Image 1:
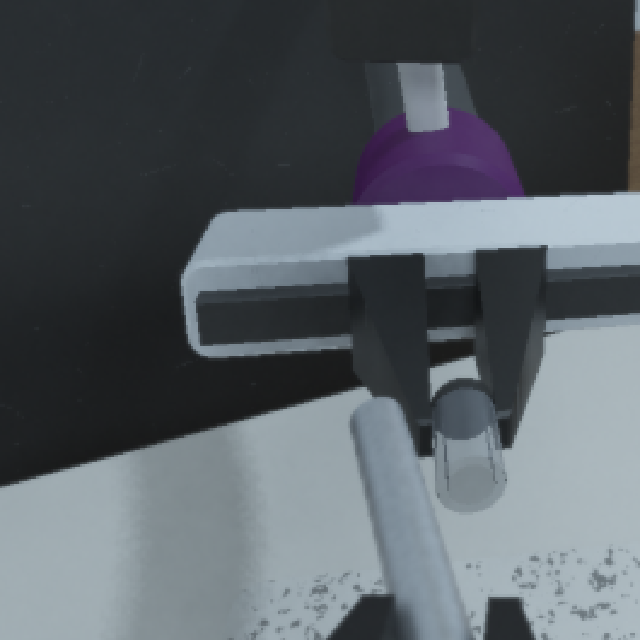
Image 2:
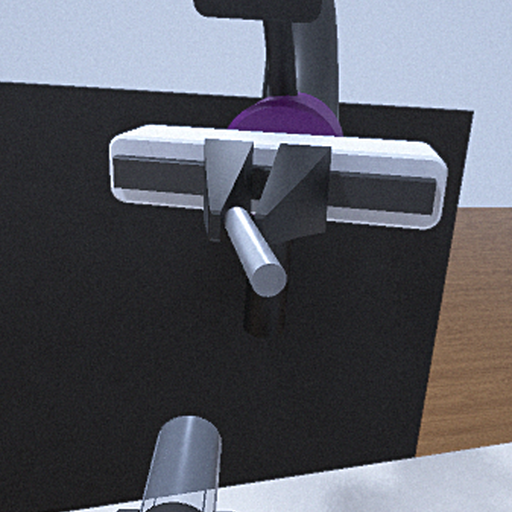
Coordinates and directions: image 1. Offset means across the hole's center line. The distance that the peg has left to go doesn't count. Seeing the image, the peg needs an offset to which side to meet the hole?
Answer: The right
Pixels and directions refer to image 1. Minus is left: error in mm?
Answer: -15.0 mm
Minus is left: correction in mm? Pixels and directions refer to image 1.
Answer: 15.0 mm
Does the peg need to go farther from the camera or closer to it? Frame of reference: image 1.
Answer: Farther from the camera, by 29.4 mm.
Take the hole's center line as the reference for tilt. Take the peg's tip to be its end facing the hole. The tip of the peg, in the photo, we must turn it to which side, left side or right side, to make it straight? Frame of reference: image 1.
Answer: right
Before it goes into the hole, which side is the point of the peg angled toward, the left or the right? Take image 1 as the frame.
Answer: It's angled toward the left.
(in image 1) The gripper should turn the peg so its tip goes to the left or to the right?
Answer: So the tip goes to the right.
